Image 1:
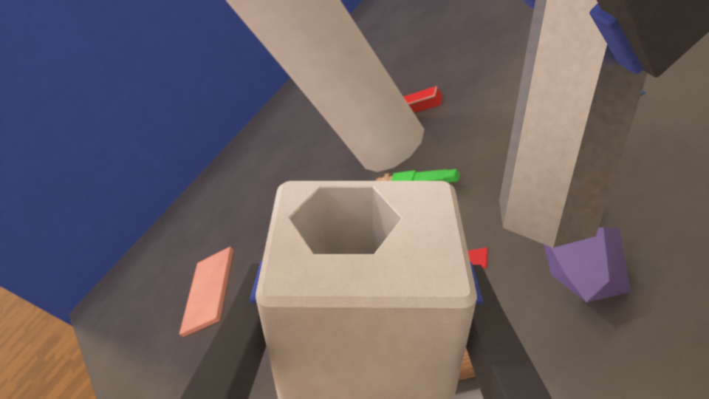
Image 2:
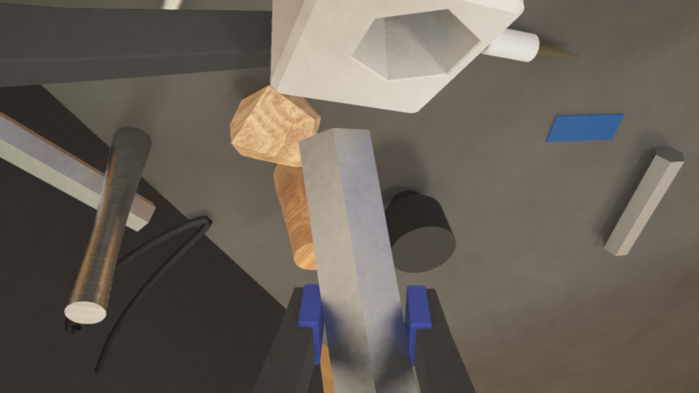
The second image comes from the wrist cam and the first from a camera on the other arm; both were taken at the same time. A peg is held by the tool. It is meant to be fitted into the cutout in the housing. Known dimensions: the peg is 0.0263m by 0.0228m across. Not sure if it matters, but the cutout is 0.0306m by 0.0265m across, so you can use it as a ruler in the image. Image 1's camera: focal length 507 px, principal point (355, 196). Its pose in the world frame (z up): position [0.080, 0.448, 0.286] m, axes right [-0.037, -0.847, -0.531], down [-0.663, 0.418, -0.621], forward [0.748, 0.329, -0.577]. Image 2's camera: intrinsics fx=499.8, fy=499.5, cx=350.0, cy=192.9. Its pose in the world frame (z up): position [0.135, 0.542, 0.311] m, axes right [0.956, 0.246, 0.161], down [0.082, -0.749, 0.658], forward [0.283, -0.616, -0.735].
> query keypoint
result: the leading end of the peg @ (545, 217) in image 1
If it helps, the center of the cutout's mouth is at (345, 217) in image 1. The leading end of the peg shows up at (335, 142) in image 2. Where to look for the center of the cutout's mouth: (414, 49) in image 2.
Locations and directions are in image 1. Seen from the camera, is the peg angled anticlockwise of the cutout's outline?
Yes
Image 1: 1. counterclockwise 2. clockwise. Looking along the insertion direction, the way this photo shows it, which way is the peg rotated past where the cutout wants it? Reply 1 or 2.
1
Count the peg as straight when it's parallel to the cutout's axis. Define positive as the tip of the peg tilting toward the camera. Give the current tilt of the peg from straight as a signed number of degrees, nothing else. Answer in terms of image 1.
8
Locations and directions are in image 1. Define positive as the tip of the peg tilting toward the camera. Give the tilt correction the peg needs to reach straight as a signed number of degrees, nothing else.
-8
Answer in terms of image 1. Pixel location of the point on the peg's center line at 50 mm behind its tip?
(592, 24)
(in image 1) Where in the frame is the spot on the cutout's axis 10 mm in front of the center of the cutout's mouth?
(344, 189)
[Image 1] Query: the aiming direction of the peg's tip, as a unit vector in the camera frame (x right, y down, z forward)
[0.00, 0.85, 0.53]
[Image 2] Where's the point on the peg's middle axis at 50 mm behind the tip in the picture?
(359, 294)
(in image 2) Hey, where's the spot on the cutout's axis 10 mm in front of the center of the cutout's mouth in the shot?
(417, 87)
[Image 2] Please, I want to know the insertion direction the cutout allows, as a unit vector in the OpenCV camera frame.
[-0.03, -0.95, 0.30]
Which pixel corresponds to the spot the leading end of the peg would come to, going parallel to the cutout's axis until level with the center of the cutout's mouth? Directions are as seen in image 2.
(334, 136)
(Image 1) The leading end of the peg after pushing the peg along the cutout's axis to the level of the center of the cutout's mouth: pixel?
(543, 223)
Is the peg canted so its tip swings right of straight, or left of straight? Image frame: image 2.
Left
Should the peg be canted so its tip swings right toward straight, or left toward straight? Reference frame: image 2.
Right
